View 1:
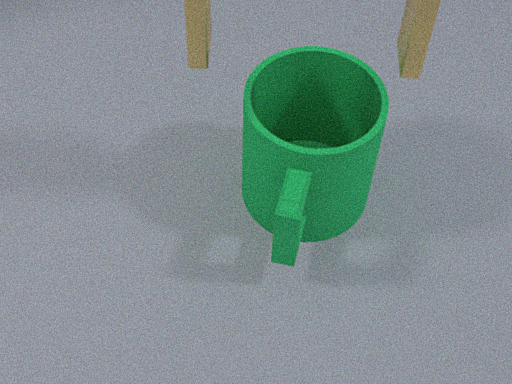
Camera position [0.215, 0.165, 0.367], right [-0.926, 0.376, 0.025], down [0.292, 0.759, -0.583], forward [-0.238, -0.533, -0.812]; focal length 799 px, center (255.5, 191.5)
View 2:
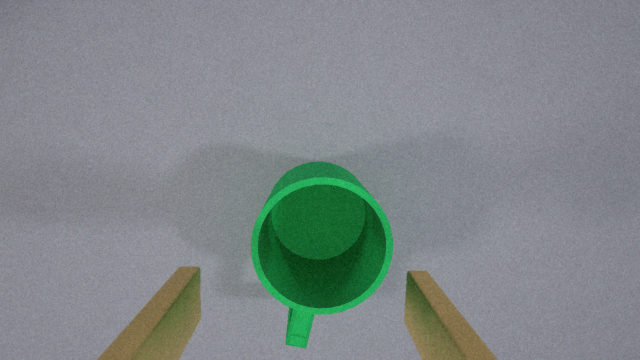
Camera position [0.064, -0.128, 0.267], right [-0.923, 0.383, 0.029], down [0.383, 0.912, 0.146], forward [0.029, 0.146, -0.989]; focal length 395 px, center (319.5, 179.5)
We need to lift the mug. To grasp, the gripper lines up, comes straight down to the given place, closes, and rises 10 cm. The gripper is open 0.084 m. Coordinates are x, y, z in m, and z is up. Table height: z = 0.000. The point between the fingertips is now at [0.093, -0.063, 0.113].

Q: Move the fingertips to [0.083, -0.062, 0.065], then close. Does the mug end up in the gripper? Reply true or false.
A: true

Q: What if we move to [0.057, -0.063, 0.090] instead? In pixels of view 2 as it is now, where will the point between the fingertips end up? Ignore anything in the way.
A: [374, 245]
